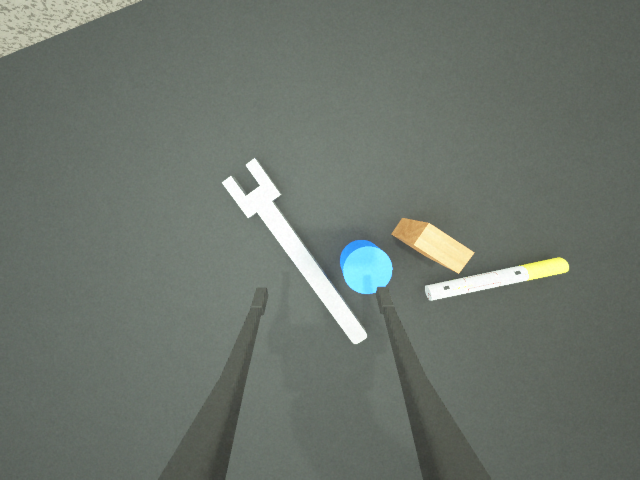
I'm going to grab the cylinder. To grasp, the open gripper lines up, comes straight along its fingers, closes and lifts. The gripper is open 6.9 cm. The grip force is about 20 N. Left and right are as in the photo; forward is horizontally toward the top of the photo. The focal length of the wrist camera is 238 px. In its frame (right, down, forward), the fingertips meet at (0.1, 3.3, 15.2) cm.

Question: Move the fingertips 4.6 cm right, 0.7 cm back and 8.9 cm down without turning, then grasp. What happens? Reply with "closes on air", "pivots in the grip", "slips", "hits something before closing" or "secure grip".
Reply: secure grip
